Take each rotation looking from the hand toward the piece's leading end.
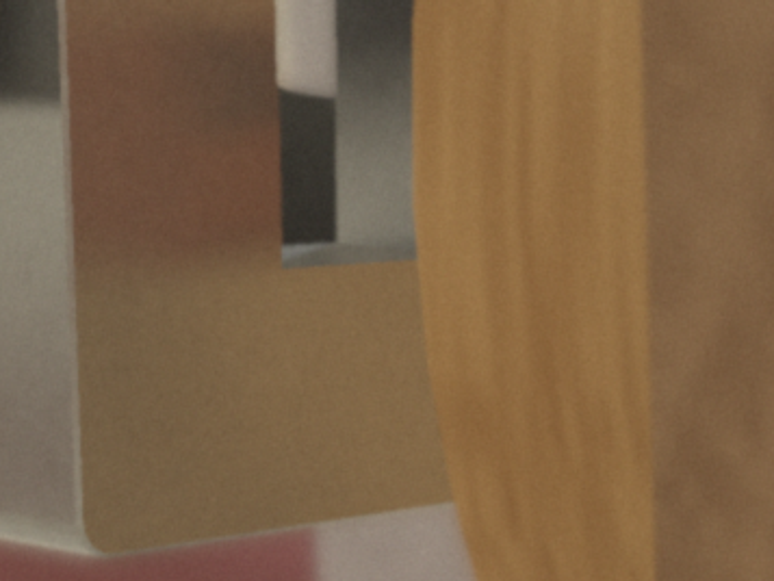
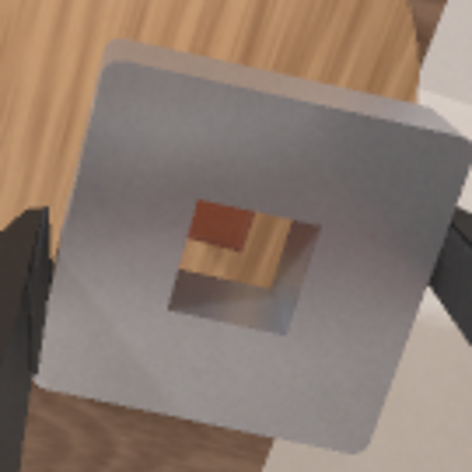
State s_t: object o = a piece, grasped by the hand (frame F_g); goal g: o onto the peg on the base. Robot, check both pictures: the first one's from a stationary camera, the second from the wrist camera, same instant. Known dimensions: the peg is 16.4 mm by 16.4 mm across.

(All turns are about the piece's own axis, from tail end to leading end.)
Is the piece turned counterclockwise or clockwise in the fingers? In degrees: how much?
15° clockwise
